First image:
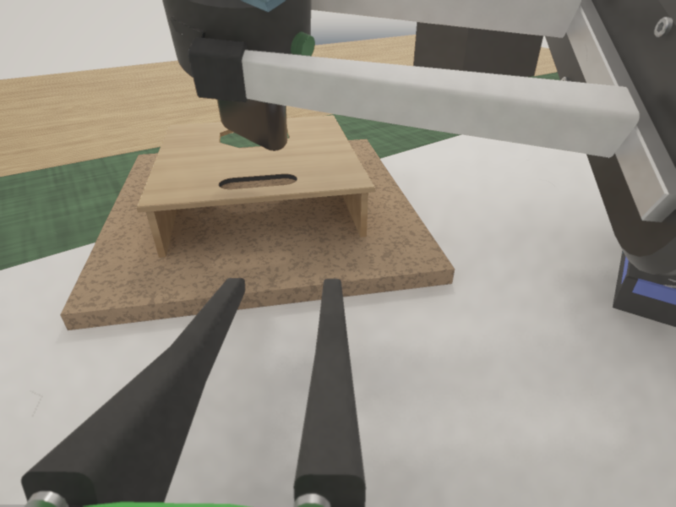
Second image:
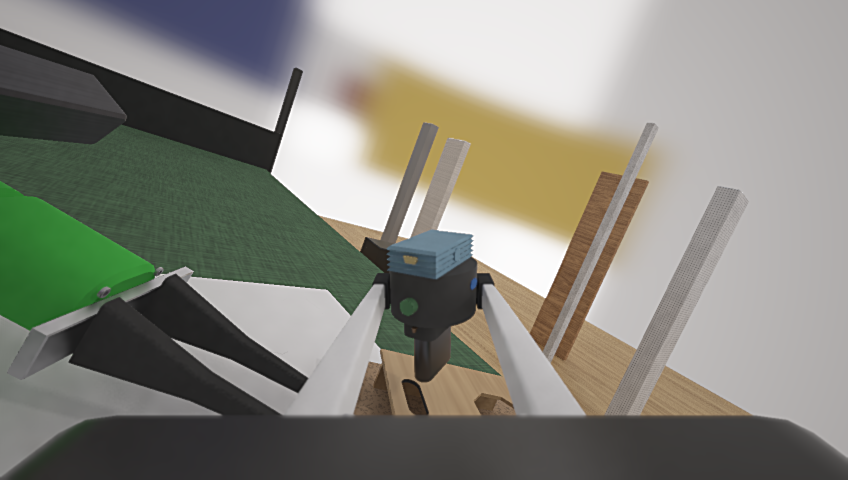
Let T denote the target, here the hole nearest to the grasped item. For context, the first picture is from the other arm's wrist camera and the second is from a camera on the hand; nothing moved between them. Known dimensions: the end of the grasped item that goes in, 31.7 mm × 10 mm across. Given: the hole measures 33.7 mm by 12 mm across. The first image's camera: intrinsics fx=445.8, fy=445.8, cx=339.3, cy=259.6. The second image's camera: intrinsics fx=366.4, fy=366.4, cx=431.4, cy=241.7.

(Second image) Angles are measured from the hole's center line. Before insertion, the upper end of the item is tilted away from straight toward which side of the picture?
Left

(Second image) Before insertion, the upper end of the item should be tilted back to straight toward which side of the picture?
Right

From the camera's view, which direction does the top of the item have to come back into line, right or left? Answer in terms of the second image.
Right

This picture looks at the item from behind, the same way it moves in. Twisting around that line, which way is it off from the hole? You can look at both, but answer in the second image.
Clockwise.

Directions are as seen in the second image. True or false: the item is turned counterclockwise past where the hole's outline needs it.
False

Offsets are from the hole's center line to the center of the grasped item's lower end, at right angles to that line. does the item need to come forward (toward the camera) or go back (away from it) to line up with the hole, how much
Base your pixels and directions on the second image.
forward, 1.1 mm

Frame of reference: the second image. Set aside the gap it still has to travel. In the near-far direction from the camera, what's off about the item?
It's too far from the camera.

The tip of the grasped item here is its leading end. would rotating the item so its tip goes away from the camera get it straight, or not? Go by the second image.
no

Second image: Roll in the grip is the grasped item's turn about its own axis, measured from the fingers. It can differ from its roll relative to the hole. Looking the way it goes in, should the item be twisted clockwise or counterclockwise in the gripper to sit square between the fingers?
It should be twisted counterclockwise in the gripper.

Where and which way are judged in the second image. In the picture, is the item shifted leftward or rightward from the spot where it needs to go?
It's shifted rightward.

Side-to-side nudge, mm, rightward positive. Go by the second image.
-3.4 mm
